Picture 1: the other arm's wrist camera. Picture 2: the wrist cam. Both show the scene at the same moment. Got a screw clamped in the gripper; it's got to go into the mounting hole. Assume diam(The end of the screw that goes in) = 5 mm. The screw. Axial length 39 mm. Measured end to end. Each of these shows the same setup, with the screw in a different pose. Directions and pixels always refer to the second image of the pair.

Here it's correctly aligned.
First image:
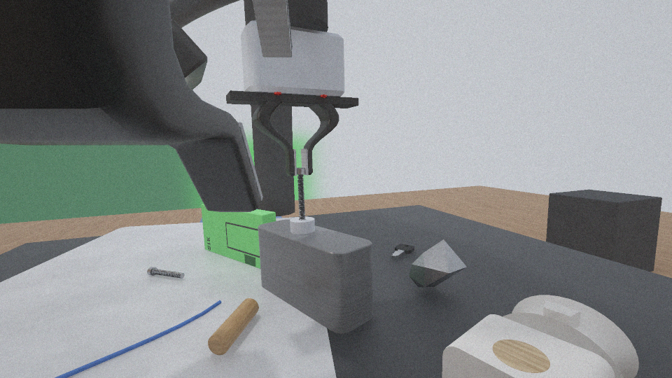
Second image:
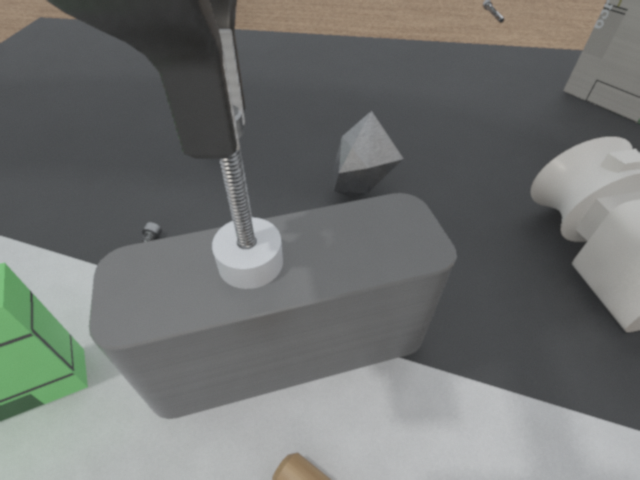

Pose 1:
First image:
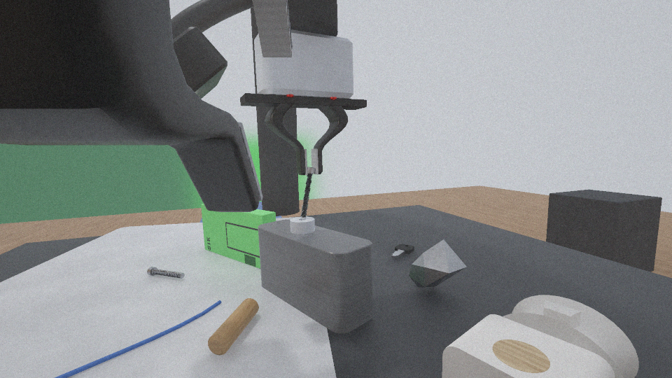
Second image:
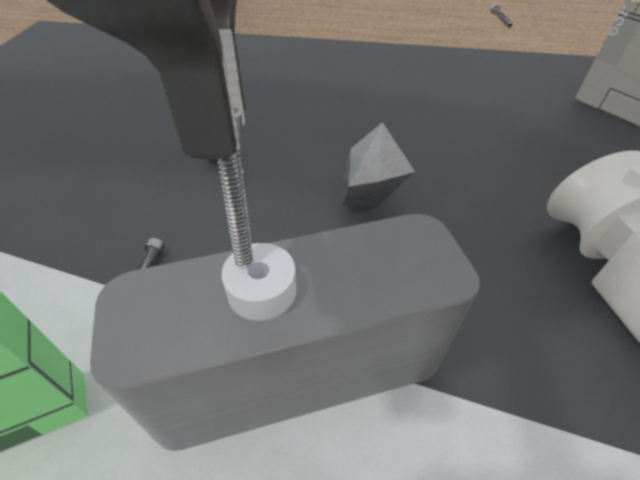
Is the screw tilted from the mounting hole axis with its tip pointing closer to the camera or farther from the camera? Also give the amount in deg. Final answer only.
closer, 12 degrees

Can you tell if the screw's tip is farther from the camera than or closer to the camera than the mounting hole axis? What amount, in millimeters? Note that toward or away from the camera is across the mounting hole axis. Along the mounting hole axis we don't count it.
farther, 3.2 mm

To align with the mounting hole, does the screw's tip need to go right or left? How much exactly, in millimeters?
right, 3.1 mm

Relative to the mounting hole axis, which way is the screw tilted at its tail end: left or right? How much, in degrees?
right, 2 degrees
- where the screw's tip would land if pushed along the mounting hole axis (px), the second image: [244, 263]

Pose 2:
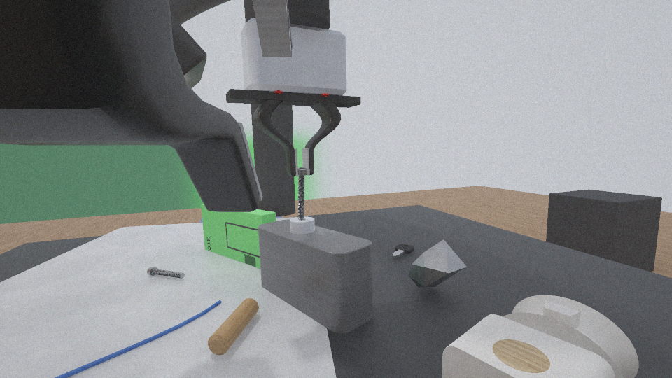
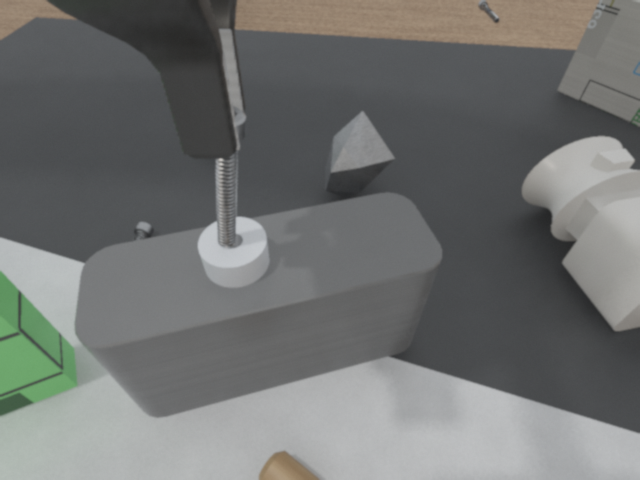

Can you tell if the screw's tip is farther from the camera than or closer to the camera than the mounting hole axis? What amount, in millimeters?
closer, 0.2 mm

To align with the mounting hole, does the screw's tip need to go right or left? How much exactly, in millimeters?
right, 1.6 mm

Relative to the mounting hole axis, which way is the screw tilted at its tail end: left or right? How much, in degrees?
right, 9 degrees
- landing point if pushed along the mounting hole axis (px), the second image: [227, 242]
